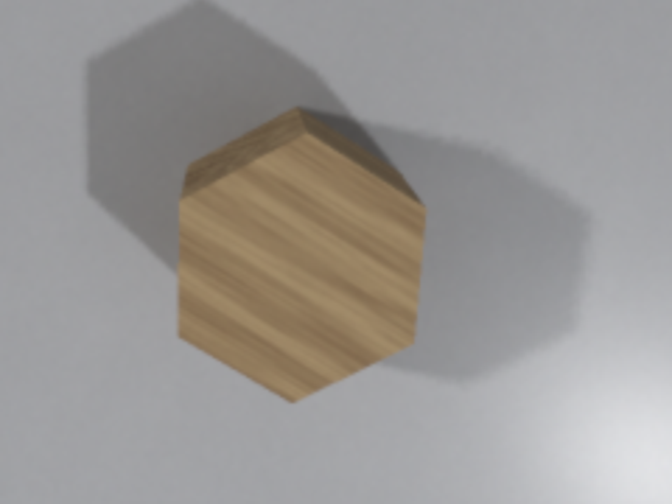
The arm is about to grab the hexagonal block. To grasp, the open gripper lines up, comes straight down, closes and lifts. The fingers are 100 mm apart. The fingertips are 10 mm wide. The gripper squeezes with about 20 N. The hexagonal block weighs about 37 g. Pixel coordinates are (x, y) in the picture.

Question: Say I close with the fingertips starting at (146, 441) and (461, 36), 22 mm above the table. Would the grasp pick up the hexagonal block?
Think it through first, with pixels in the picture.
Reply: Way in: clear.
The fingers overlap it by 15 mm from their tips.
Width at the pads: 44 mm
Once gripped, the pads press on it about 5° from head-on.
Weight: about 37 g
Center of mass: (294, 249), 1 mm horizontally from the middle of where it's gripped
The pads can hold that.
Answer: Yes
